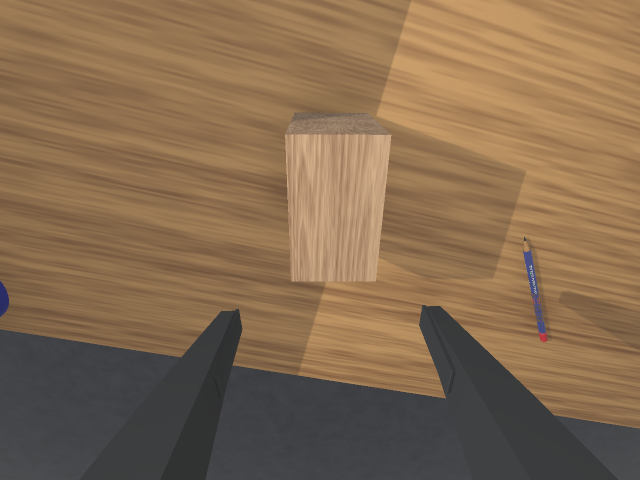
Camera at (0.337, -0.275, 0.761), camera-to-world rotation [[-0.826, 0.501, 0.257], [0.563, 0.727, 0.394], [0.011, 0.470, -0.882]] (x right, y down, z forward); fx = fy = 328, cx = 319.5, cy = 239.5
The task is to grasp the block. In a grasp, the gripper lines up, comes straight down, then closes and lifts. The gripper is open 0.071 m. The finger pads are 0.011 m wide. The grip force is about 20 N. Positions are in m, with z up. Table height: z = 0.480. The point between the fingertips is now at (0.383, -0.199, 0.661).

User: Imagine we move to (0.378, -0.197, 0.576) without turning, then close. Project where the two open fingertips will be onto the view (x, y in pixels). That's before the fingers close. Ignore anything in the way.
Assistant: (275, 225) and (389, 222)

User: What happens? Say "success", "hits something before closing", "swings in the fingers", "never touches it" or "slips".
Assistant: never touches it

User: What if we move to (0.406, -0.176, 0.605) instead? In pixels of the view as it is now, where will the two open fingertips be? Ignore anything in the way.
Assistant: (254, 296) and (374, 293)

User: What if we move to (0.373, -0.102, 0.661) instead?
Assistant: (381, 431) and (522, 428)
